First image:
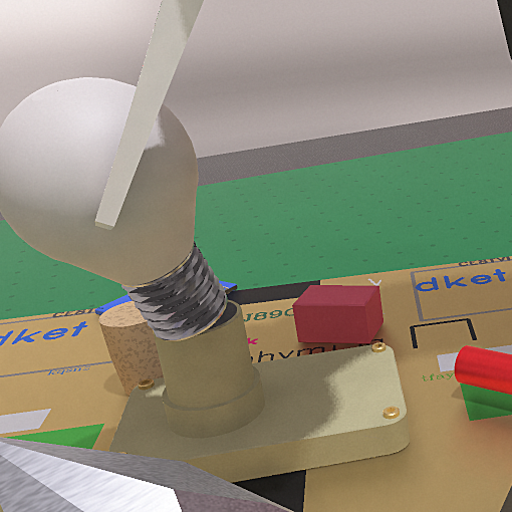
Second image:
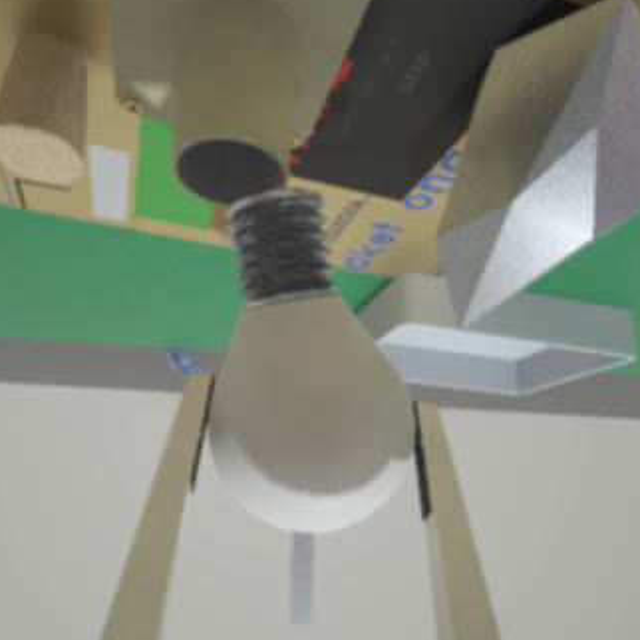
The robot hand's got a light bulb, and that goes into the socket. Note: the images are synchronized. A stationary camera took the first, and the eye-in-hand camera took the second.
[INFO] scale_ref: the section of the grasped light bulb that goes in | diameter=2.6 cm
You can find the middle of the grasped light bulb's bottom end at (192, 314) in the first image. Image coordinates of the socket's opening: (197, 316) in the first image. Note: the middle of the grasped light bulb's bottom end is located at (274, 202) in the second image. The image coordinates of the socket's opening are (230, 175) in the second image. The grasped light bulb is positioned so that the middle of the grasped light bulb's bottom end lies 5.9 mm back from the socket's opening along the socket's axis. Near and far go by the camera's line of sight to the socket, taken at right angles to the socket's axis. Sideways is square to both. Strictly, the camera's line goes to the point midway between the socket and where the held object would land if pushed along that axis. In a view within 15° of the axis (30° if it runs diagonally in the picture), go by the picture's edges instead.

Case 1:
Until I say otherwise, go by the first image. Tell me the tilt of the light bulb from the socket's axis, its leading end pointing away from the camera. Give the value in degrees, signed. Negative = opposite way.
14

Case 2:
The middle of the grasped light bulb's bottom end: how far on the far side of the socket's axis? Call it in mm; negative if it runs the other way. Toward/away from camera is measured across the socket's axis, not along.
-11.6

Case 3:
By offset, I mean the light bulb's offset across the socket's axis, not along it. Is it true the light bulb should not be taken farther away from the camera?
No

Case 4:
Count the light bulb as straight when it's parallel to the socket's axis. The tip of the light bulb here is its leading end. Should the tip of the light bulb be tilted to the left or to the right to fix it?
The tip should be tilted to the left.

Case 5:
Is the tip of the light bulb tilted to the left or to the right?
The tip is tilted to the right.
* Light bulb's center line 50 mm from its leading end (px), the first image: (113, 195)
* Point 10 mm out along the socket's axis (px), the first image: (191, 289)
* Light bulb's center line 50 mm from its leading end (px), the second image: (305, 397)
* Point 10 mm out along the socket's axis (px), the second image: (227, 211)
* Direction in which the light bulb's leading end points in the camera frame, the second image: [-0.16, -0.98, -0.09]
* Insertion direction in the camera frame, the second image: [0.05, -0.98, 0.21]
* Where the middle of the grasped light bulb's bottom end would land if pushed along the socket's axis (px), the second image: (275, 182)
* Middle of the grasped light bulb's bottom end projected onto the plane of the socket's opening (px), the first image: (195, 330)

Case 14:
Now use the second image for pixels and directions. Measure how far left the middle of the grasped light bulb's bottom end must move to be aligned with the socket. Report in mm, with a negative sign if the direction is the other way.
11.7

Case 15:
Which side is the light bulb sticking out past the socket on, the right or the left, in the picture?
right
